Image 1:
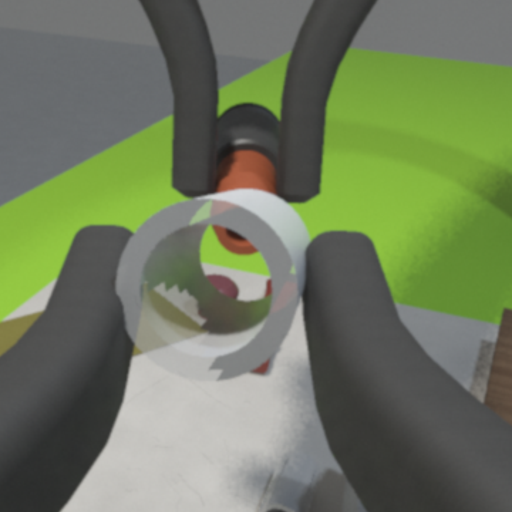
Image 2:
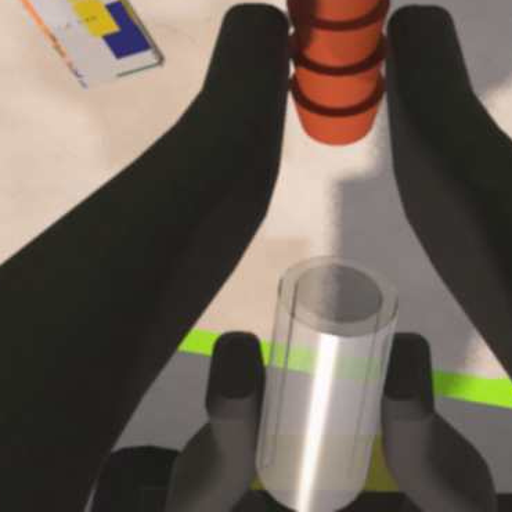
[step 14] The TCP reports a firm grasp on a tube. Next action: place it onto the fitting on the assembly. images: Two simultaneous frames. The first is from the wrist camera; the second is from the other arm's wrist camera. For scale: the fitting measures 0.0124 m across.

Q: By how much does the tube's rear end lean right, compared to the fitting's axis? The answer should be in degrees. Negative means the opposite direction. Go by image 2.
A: -7
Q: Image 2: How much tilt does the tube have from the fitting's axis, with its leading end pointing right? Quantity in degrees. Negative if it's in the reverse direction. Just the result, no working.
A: 7
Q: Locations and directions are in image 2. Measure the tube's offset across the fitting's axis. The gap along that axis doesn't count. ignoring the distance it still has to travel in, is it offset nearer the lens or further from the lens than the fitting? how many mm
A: nearer the lens, 8 mm
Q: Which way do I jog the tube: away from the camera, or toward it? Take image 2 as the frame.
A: away
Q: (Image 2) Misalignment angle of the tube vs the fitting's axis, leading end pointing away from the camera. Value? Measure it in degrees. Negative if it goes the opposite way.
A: 18
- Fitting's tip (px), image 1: (243, 229)
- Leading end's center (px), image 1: (246, 253)
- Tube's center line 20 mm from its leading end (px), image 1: (224, 273)
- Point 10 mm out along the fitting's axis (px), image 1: (242, 254)
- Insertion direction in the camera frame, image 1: [0.05, -0.38, 0.92]
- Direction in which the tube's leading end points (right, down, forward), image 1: [0.16, -0.08, 0.98]
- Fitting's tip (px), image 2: (337, 119)
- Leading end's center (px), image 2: (338, 292)
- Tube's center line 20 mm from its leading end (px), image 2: (321, 400)
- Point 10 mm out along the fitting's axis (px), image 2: (336, 171)
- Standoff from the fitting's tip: 27 mm
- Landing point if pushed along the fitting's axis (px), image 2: (340, 162)
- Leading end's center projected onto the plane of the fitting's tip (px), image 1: (248, 187)
